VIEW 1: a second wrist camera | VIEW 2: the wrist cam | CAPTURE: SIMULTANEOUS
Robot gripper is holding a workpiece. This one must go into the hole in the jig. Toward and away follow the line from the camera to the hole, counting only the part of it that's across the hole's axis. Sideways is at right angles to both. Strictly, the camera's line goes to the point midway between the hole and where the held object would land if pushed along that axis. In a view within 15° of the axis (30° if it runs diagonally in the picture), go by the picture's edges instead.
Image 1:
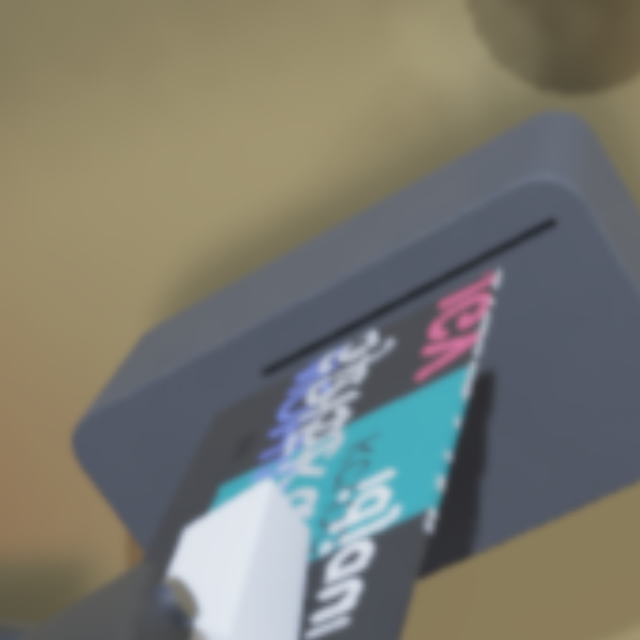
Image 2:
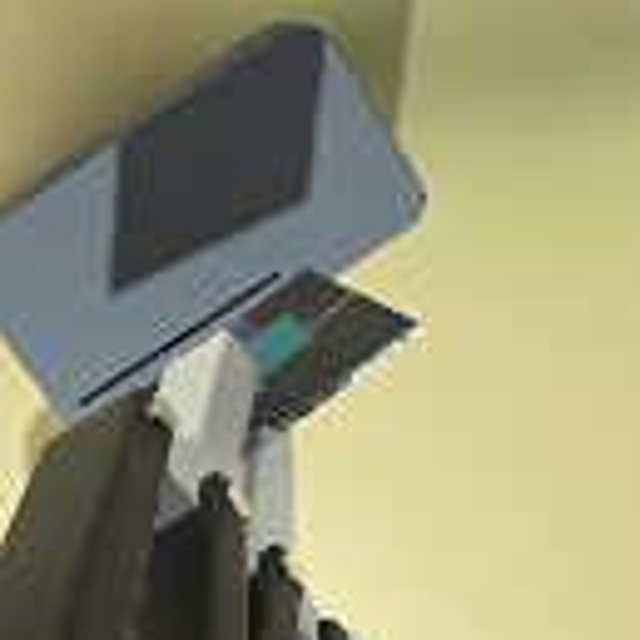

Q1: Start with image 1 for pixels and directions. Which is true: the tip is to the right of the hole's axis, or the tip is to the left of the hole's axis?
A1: left
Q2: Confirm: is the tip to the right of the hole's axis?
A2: no
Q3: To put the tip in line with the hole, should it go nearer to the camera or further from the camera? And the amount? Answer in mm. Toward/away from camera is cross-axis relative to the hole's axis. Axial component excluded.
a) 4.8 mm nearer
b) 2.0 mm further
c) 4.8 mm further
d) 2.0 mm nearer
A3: a
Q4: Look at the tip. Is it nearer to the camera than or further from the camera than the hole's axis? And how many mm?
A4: further, 4.8 mm
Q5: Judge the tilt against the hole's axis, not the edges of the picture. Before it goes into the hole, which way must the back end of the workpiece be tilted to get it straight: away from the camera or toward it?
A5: The back end must be tilted 9° toward the camera.
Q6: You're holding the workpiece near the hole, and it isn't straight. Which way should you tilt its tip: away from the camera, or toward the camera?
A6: away
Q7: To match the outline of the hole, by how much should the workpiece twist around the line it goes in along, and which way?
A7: Clockwise, 2°.
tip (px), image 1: (351,346)
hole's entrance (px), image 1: (403,301)
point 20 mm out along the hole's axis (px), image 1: (383,353)
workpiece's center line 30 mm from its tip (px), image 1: (303,464)
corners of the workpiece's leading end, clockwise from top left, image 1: (222,409), (489,271), (493,276), (225,413)
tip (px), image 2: (208,343)
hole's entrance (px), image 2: (177,340)
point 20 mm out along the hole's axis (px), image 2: (181,368)
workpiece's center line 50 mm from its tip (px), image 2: (237,389)
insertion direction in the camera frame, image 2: [-0.15, -0.21, 0.97]
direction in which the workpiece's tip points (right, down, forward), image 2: [-0.19, -0.06, 0.98]
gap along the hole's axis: 11.9 mm
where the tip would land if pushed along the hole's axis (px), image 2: (204,327)
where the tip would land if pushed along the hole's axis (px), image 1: (364,315)
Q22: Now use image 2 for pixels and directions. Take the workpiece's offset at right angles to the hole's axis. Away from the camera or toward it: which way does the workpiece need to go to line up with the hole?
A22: away
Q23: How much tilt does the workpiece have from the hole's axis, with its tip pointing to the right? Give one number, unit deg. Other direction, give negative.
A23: -3
